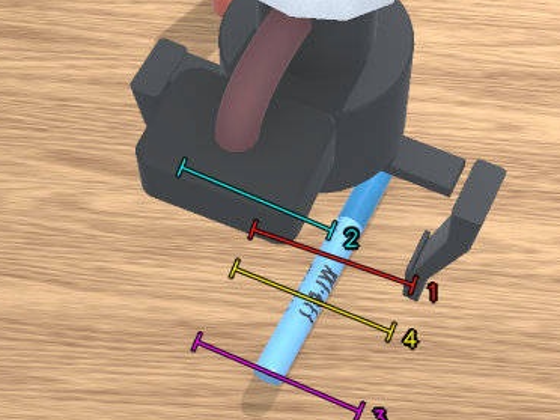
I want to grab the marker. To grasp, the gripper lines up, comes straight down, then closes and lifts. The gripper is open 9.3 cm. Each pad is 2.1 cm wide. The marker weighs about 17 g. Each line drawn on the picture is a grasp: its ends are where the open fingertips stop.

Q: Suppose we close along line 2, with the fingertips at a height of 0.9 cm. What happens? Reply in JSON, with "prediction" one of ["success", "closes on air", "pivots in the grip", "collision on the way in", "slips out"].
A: {"prediction": "collision on the way in"}
